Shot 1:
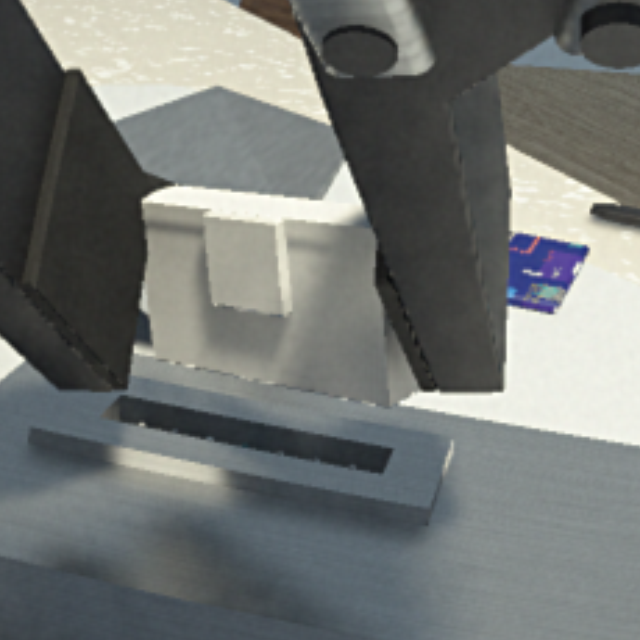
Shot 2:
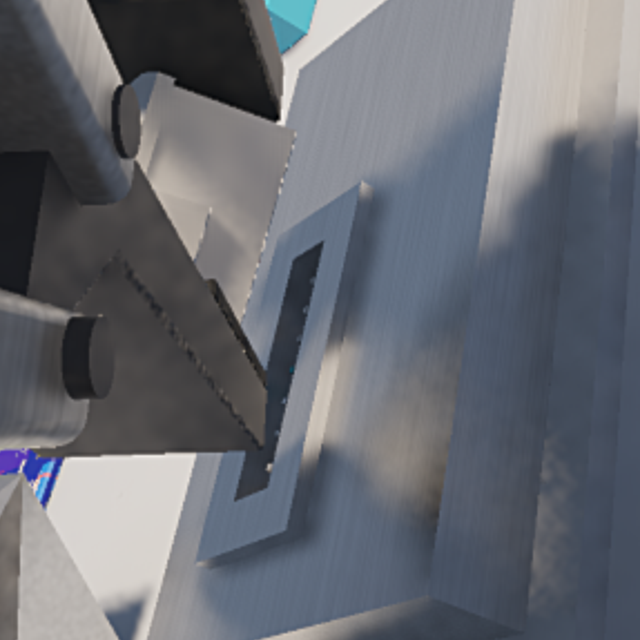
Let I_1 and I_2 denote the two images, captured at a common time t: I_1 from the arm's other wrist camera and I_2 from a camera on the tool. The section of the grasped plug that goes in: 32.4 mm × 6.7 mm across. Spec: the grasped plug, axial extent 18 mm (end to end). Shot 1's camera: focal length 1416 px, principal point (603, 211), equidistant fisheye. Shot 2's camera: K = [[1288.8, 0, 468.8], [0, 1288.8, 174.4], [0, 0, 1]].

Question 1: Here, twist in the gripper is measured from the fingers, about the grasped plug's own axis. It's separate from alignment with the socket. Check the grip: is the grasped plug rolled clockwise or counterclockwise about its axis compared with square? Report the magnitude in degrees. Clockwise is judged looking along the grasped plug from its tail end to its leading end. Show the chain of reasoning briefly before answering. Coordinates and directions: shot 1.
Across its leading end, its midline runs from (175, 351) to (410, 398)
Square in the fingers, that would run from (141, 373) to (437, 373)
So it's rolled about 26° clockwise
=> clockwise, 26 deg

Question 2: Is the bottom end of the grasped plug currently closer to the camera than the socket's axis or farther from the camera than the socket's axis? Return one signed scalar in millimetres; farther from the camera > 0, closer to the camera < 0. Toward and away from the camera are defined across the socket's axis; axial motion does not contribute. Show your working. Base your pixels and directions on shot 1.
Shot 1: leading end at (284, 373), socket at (246, 433)
Shot 2: leading end at (245, 265), socket at (281, 364)
Let g be the gap along the axis, d the offset away from shot 1's camera, and s the offset to the right in shot 1
s ≈ 3.6 mm
In shot 1 it looks 6.6 mm out along the axis: 0.91 g + 0.41 d - 0.01 s = 6.6
In shot 2 it looks -8.5 mm across the axis (down is positive): 0.66 d - 0.76 s = -8.5
Solving: g = 11.2 mm, d = -8.7 mm
=> -8.7

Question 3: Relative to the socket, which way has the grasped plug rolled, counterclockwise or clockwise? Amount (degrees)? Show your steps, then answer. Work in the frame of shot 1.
Across its leading end, its midline runs from (175, 351) to (410, 398)
Matched to the socket, that would run from (141, 373) to (437, 373)
So it's rolled about 26° clockwise
=> clockwise, 26 deg

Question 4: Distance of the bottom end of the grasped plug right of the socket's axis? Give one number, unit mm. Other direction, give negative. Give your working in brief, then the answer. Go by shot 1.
Leading end at (284, 373), socket at (246, 433)
Gap along the axis ≈ 11.3 mm
Pushed straight in, it lands at (275, 470)
Its miss has a component of 32.5 px right
Scale that way ≈ 9.01 px/mm
Offset = 32.5 / 9.01 = 3.6 mm
=> 3.6

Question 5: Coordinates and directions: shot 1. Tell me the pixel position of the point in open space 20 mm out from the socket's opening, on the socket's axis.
(262, 266)

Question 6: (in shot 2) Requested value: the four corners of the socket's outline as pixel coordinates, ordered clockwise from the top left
(292, 259), (324, 239), (267, 488), (233, 502)

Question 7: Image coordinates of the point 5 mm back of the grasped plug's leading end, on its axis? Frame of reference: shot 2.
(207, 254)

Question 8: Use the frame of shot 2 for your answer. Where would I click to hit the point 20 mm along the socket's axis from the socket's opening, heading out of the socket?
(134, 297)

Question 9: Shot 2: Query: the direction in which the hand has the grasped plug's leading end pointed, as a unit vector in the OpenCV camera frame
[0.77, 0.29, 0.57]

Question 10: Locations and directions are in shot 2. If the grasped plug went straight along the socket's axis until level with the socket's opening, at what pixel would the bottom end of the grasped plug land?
(326, 305)
